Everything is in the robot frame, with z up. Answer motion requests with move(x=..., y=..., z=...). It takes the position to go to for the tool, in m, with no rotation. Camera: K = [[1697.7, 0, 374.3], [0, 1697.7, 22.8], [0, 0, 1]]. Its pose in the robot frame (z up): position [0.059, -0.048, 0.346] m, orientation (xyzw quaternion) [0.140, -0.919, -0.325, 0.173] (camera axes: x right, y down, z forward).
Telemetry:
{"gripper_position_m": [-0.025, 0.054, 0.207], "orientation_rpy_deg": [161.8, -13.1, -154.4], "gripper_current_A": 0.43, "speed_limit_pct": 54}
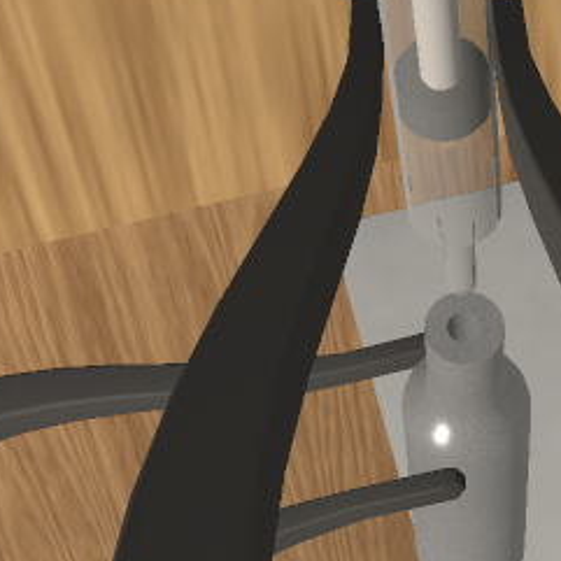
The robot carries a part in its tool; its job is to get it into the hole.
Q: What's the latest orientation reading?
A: [161.8, -13.1, -154.4]
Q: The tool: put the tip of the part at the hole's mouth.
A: move(x=-0.037, y=0.073, z=0.197)
